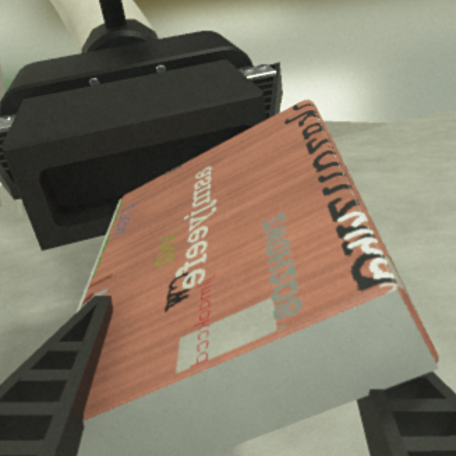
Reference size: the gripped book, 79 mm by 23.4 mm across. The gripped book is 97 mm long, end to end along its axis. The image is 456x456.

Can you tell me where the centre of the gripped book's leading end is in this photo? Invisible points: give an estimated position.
(226, 174)
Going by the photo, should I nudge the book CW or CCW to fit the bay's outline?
Nudge it 22° CW.
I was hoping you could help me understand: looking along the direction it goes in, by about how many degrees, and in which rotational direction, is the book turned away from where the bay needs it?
22° counterclockwise
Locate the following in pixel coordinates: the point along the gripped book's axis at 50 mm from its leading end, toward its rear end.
(226, 257)
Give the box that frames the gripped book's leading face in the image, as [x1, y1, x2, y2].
[120, 98, 336, 240]
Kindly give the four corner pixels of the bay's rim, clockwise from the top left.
(35, 170), (253, 122), (260, 180), (57, 229)
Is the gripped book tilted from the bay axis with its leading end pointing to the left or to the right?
Right
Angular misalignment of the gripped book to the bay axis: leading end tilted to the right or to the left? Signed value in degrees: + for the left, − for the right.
-13
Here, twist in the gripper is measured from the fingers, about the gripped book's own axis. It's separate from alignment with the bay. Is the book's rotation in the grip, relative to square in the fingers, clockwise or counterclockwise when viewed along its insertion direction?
Counterclockwise
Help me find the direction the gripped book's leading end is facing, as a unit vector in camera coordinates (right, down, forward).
[-0.02, -0.47, 0.88]
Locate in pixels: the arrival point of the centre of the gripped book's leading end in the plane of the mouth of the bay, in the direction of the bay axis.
(218, 161)
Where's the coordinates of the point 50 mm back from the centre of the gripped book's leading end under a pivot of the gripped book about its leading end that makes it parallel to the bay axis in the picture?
(267, 248)
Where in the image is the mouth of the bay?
(155, 175)
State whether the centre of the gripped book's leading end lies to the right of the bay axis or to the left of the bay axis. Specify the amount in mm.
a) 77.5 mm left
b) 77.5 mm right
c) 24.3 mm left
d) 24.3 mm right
d
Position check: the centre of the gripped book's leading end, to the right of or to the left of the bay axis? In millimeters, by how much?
Right, 24.3 mm
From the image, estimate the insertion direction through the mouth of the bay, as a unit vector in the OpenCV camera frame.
[-0.25, -0.43, 0.87]
